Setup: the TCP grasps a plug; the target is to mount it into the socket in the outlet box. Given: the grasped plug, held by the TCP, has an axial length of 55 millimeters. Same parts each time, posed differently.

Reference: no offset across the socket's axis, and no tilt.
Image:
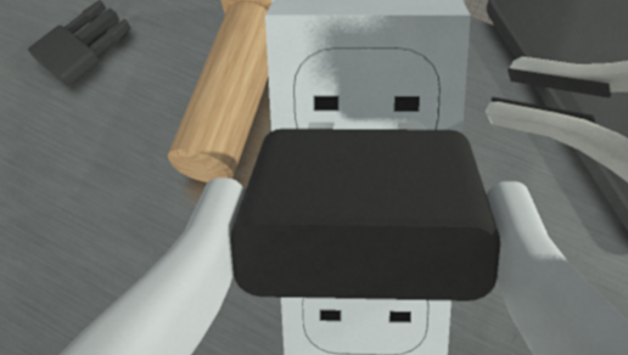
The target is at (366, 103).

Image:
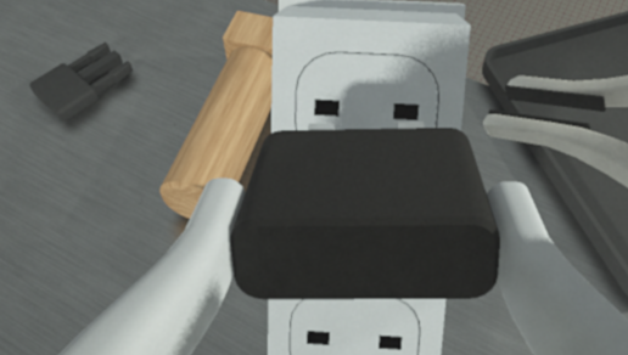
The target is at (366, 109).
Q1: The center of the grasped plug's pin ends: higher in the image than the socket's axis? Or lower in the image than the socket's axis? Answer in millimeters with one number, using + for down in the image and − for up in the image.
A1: 0.1
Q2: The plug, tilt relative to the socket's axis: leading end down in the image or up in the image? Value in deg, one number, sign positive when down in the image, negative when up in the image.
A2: -9
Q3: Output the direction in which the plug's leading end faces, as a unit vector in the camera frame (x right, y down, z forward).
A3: [0.05, -0.39, 0.92]
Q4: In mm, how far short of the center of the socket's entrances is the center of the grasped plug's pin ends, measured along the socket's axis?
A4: Can't tell exactly when looking along the axis: roughly 5 to 24 mm. A look from the side would help.

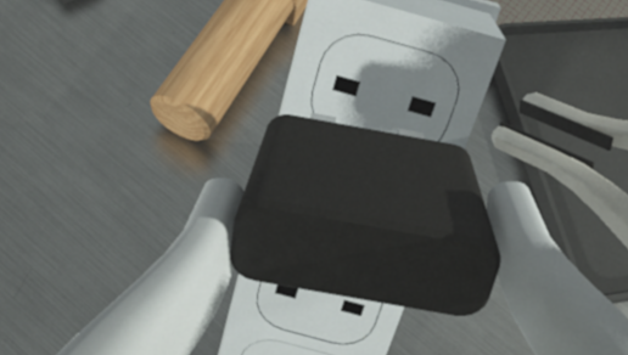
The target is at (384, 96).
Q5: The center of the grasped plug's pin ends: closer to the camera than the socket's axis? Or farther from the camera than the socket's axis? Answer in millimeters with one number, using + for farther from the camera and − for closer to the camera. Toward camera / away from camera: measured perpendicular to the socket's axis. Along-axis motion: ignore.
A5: 0.7
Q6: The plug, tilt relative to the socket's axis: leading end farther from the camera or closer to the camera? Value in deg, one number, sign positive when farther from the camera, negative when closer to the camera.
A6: -1
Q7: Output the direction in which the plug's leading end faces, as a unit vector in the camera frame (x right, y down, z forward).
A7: [0.05, -0.39, 0.92]
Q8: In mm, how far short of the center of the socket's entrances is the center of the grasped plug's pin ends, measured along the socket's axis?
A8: 22.4 mm

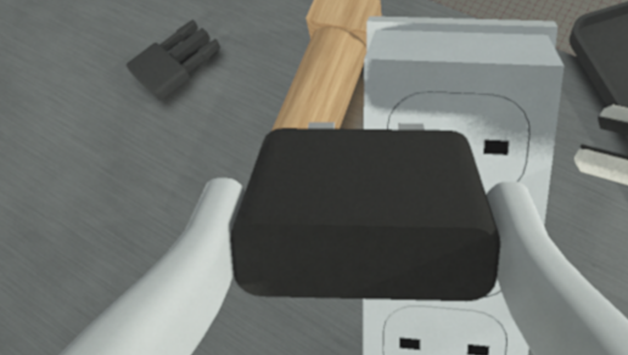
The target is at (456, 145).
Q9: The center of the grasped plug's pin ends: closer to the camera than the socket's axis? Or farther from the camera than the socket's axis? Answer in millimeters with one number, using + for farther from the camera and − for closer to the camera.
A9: -12.1
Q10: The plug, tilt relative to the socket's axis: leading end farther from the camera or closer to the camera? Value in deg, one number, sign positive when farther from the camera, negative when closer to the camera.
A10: 0
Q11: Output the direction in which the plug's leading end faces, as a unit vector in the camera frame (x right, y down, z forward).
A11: [0.05, -0.39, 0.92]
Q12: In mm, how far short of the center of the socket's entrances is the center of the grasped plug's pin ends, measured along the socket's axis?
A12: 22.8 mm

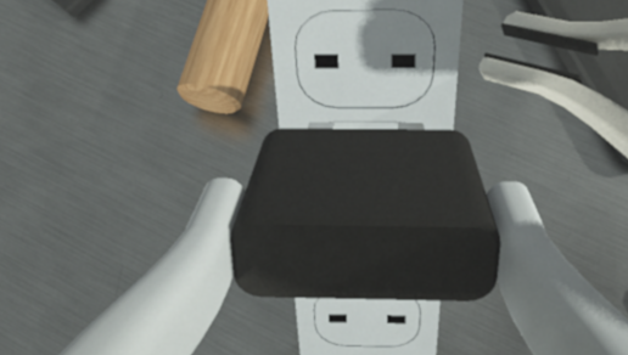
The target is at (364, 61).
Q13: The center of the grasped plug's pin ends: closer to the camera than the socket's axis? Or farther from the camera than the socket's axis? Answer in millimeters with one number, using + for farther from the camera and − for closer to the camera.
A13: 3.1
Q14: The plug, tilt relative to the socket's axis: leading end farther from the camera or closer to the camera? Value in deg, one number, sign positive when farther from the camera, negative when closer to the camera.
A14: 9
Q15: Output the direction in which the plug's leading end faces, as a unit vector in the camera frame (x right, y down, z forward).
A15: [0.05, -0.39, 0.92]
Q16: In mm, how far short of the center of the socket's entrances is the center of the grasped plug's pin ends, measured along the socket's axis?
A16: 30.3 mm

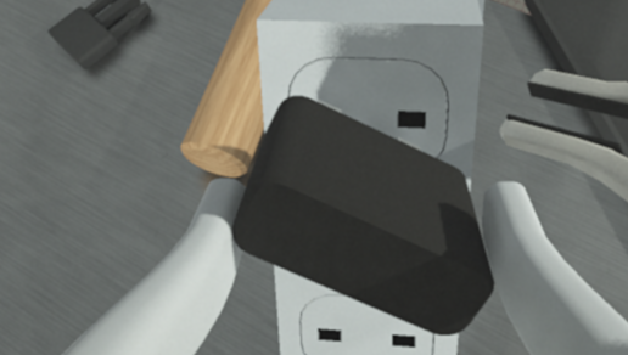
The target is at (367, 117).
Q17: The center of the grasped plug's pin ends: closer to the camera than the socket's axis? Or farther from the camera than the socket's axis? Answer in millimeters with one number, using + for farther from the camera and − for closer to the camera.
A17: 2.7
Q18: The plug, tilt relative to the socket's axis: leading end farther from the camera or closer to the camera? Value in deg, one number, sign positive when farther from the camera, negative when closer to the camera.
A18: 3
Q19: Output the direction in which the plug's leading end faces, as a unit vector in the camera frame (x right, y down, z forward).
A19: [0.05, -0.39, 0.92]
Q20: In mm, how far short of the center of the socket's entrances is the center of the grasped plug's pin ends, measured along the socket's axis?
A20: 0.9 mm

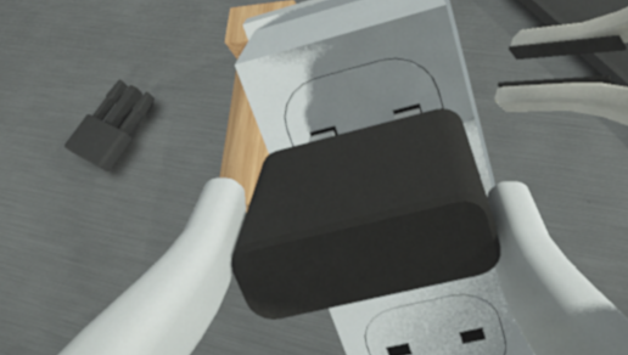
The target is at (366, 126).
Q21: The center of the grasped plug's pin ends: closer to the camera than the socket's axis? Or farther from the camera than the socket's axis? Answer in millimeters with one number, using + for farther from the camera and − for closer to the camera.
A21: -0.3
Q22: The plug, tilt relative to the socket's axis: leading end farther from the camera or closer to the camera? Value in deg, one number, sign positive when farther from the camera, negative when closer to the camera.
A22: 0
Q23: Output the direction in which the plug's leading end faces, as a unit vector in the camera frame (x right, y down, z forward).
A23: [0.05, -0.39, 0.92]
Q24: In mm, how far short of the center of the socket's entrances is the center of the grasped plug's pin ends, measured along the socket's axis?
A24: 2.5 mm

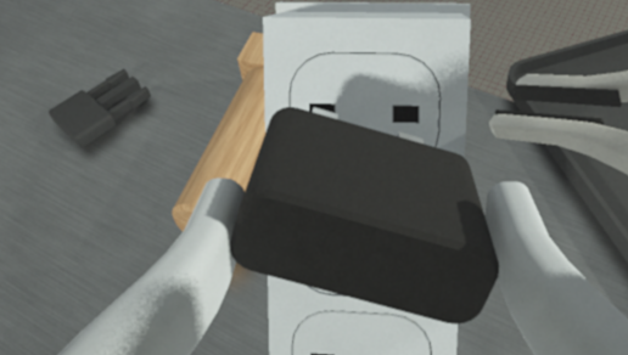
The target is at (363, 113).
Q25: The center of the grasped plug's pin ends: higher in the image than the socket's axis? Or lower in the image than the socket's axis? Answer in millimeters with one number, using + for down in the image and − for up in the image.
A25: 2.2
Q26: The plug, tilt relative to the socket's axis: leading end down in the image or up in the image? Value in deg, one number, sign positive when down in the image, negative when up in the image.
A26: -12
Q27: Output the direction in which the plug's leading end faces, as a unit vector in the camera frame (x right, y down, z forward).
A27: [0.05, -0.39, 0.92]
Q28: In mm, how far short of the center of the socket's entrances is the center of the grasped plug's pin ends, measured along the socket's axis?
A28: Can't tell exactly when looking along the axis: roughly 0 to 14 mm. A look from the side would help.
